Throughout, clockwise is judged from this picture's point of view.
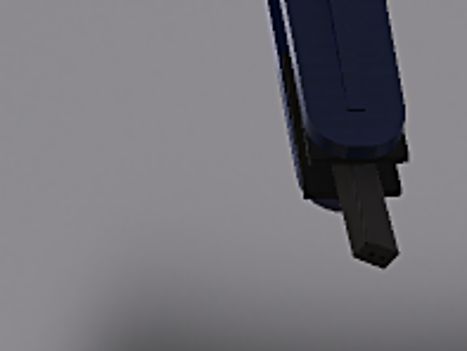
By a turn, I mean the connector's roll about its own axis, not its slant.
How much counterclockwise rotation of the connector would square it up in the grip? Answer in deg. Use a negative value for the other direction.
31
